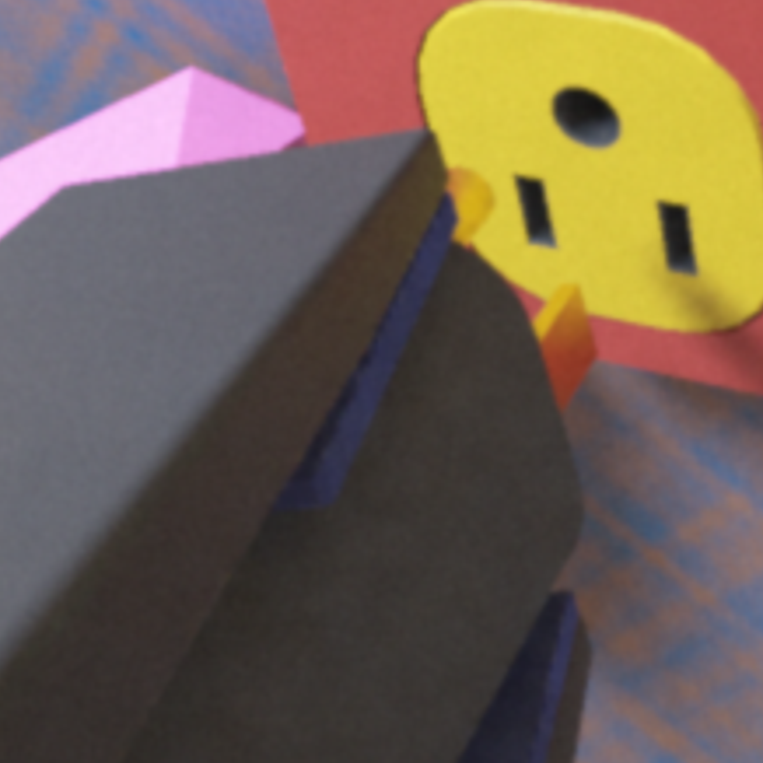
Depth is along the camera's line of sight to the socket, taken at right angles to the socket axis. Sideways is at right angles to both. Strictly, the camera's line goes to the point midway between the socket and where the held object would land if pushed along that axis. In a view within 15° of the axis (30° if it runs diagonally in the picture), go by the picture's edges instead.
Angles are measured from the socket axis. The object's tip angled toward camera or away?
away
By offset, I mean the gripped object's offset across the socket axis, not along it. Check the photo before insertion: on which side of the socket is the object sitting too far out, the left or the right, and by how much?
The left, 3.1 mm
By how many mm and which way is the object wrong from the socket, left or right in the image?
3.1 mm left
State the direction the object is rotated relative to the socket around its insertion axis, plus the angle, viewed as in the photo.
counterclockwise, 10°
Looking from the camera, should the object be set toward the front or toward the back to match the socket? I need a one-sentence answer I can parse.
It should be set toward the front.
